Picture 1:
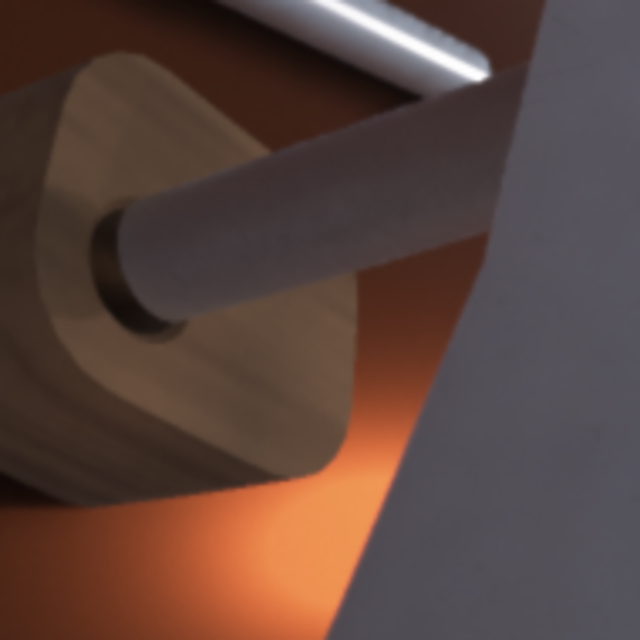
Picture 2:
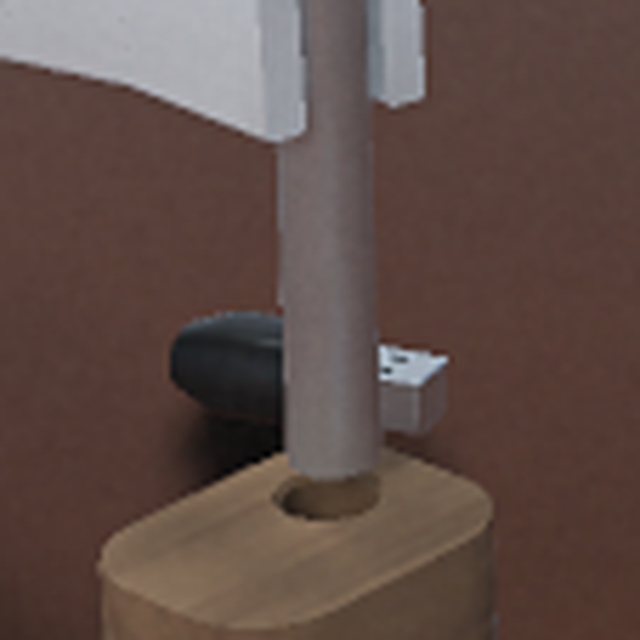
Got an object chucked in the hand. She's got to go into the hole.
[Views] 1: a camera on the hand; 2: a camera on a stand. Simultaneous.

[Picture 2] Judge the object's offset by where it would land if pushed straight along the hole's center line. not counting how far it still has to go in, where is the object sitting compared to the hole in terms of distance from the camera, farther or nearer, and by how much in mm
farther, 1.4 mm

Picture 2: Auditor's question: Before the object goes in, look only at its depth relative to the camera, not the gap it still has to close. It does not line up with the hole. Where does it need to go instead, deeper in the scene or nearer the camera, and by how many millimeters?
Nearer the camera, 1.4 mm

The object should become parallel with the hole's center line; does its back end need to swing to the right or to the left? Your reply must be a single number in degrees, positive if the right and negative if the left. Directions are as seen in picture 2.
-1

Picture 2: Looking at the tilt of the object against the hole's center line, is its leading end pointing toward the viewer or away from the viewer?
away

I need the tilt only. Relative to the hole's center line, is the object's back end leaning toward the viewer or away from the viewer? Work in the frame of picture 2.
toward
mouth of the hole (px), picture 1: [143, 269]
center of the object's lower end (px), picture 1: [162, 259]
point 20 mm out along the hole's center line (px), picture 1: [332, 216]
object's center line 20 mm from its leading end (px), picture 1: [363, 195]
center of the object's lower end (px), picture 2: [334, 456]
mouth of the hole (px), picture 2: [329, 494]
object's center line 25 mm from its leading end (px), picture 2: [327, 244]
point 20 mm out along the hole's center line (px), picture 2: [321, 323]
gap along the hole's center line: 3.8 mm
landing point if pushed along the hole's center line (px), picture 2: [336, 487]
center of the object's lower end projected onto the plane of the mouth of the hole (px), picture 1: [130, 268]
